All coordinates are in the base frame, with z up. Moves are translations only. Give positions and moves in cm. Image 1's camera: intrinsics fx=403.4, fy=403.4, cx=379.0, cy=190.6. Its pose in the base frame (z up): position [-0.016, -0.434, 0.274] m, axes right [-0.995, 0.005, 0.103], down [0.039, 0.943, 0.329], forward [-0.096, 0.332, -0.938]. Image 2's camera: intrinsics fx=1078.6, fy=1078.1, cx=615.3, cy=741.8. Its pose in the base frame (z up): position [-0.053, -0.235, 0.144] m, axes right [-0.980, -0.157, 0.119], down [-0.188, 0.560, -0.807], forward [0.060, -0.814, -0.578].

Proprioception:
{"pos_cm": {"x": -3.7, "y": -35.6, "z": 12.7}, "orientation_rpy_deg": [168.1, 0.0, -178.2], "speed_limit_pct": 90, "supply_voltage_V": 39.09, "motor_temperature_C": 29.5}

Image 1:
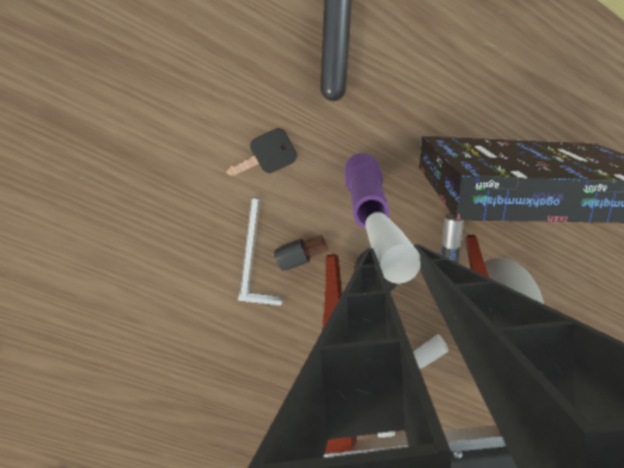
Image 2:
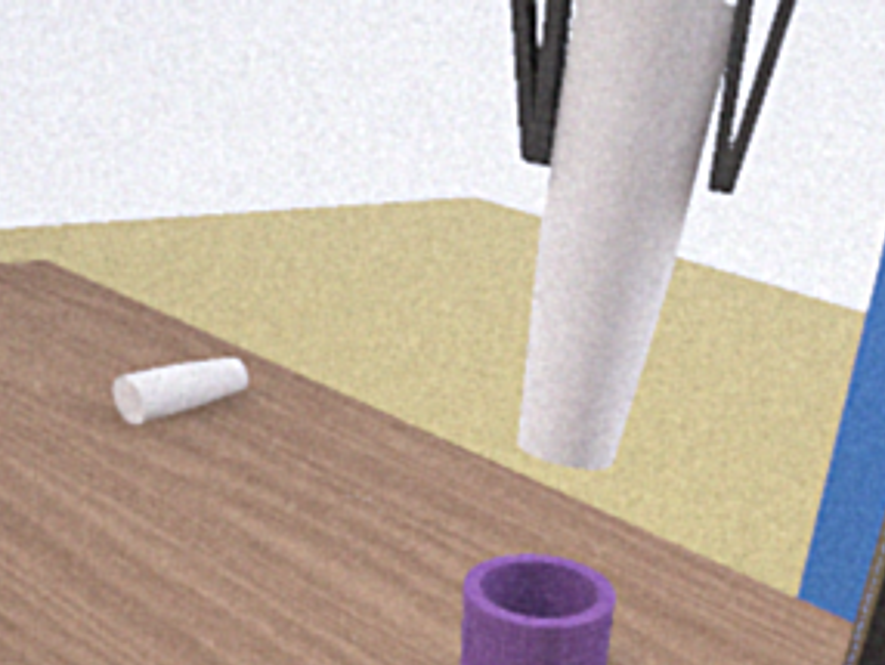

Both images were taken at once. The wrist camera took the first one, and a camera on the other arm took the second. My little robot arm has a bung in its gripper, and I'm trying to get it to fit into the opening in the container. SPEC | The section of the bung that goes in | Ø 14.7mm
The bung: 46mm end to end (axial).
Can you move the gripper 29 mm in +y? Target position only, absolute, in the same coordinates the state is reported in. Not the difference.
{"x": -3.7, "y": -32.7, "z": 12.7}
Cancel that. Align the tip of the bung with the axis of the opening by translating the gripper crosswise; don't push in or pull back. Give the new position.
{"x": -3.6, "y": -35.5, "z": 12.7}
